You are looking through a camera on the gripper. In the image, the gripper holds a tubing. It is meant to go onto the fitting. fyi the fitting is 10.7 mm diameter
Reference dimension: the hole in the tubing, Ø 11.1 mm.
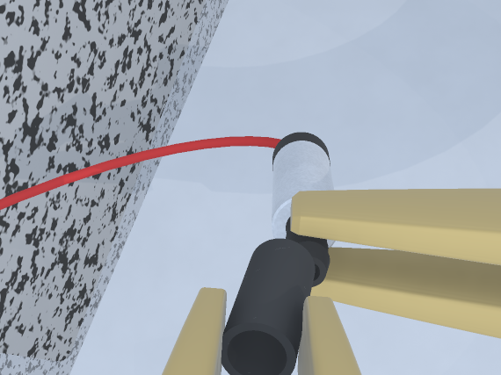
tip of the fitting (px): (308, 272)
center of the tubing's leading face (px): (282, 266)
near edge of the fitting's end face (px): (308, 256)
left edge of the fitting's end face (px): (291, 272)
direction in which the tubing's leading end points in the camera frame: [0.21, -0.44, 0.87]
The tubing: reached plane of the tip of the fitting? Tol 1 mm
no
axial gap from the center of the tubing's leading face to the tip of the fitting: 0.0111 m
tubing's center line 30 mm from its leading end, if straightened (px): (283, 343)
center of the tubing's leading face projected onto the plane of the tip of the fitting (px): (282, 244)
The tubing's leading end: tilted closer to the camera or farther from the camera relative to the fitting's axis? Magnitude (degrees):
closer, 1°
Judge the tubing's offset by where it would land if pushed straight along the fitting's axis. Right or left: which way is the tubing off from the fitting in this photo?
It's off to the left.
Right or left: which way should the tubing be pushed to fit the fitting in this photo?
It should be pushed to the right.
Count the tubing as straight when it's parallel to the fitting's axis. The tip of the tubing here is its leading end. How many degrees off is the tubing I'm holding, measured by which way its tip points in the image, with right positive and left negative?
8°
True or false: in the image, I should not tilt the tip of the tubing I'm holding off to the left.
False
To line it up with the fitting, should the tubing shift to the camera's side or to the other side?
the other side
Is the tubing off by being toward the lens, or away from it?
Toward the lens, 7.7 mm.
